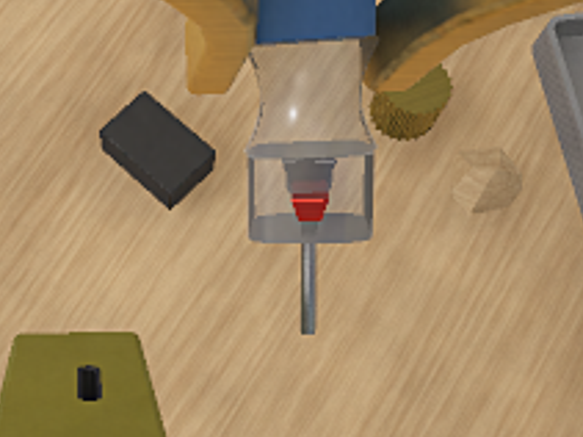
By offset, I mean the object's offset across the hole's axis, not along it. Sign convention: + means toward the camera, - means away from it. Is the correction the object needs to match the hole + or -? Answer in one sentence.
The correction is +.
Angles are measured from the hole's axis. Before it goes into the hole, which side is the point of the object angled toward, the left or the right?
It's angled toward the right.
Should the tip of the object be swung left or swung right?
It should be swung left.
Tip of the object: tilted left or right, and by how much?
Right by 2.3°
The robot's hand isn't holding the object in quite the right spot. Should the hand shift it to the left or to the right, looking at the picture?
It should shift it to the left.
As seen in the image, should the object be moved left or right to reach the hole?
Left
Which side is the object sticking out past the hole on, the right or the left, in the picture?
right
